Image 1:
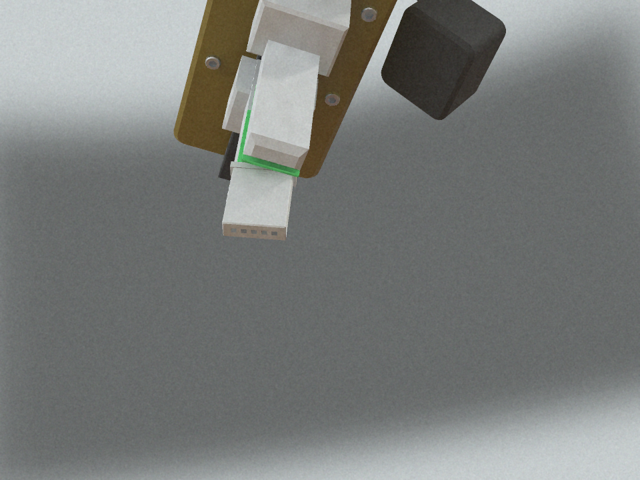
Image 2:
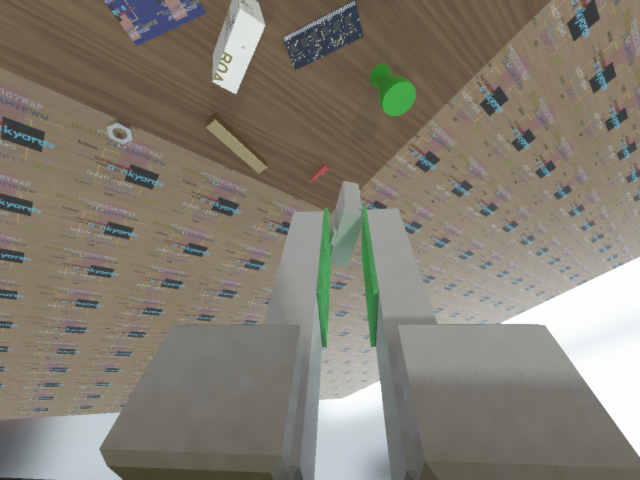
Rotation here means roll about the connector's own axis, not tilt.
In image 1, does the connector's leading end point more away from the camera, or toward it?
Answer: toward
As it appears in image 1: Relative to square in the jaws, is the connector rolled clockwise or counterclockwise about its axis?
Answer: counterclockwise
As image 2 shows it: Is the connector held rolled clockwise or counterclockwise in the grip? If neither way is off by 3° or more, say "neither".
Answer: clockwise
